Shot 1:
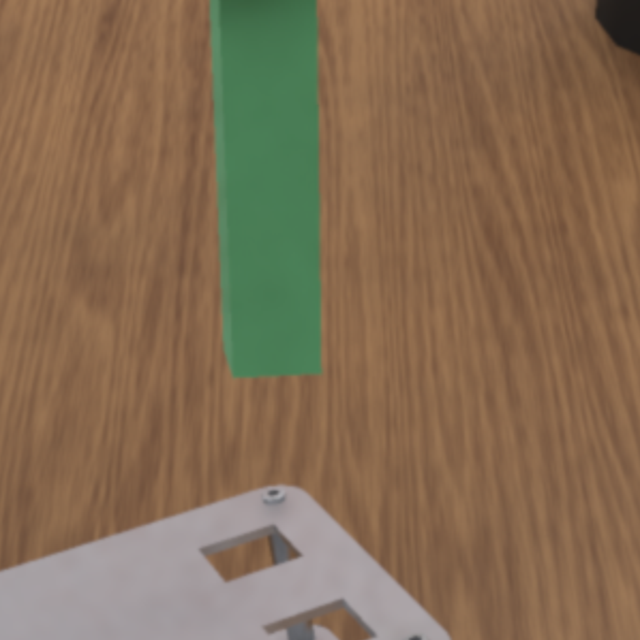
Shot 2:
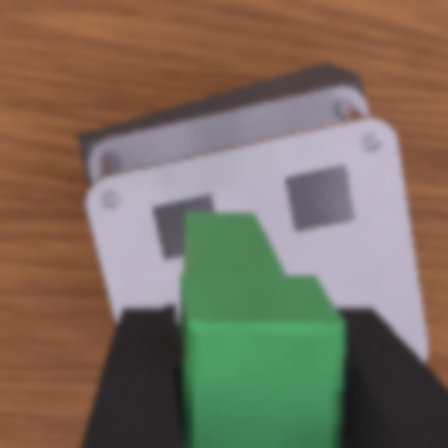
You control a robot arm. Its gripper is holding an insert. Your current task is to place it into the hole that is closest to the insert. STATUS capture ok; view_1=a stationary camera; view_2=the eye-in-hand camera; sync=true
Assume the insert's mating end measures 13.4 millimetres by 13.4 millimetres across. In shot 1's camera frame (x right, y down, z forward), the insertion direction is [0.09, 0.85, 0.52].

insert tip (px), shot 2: [219, 246]

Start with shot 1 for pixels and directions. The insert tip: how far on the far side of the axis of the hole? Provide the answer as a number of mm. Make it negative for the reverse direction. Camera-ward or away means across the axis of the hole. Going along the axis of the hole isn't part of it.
-3.1
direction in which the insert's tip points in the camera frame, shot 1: [-0.05, 0.89, 0.46]
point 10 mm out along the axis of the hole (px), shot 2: [190, 244]
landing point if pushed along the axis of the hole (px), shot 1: [307, 550]
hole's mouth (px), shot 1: [250, 552]
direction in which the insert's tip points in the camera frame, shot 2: [0.04, -0.20, 0.98]
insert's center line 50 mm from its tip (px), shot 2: [241, 322]
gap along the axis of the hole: 34.1 mm

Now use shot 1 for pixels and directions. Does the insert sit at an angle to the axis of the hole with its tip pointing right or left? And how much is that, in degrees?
left, 9°
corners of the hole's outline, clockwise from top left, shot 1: [197, 548], [273, 524], [303, 556], [225, 582]

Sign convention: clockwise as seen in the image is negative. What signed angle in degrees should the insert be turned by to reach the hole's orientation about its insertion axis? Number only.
13
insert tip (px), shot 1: [271, 361]
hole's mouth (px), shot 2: [187, 227]
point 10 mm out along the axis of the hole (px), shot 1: [239, 499]

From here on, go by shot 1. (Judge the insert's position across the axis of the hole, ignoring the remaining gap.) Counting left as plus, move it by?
9.3 mm

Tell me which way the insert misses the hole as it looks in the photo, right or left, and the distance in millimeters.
Right, 9.3 millimeters

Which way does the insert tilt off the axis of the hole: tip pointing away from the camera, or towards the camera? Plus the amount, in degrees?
towards, 2°

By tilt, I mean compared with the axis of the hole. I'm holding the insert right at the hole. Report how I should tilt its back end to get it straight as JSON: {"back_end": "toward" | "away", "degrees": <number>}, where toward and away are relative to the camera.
{"back_end": "toward", "degrees": 2}
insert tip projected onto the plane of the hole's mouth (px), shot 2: [204, 189]
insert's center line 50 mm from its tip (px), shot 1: [262, 25]
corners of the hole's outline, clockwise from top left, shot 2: [151, 206], [211, 193], [223, 248], [164, 261]

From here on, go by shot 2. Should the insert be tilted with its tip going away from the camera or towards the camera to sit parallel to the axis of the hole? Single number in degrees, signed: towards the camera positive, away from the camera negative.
+9

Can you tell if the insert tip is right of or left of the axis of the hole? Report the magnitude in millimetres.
right, 5.5 mm

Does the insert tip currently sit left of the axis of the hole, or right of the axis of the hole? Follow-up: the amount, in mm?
right, 5.5 mm
